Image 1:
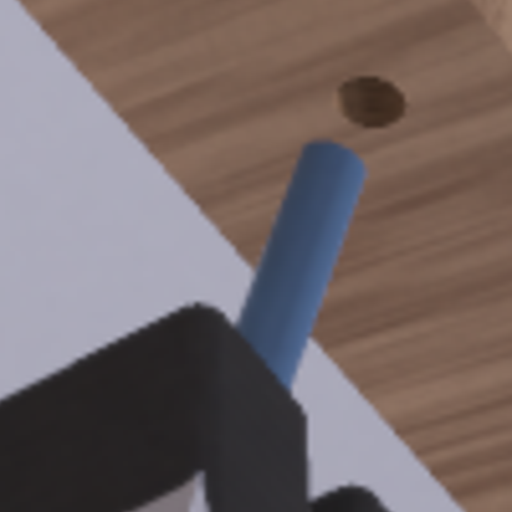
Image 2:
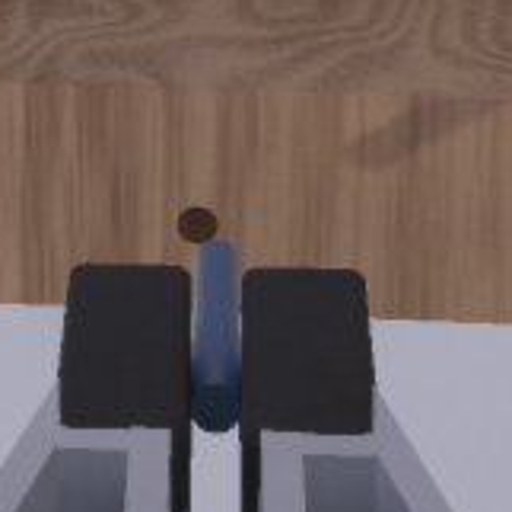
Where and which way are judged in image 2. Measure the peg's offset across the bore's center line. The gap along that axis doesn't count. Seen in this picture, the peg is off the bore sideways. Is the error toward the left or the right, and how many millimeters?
Toward the right, 2.2 mm
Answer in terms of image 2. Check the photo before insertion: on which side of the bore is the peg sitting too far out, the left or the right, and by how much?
The right, 2.2 mm
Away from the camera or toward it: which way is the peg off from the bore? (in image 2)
toward
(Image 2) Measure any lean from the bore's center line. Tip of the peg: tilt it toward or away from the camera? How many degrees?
Toward, 11°
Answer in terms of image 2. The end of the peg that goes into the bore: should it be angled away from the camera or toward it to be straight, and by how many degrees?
Toward the camera, 11°
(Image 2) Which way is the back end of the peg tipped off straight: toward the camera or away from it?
The back end is tipped toward the camera.
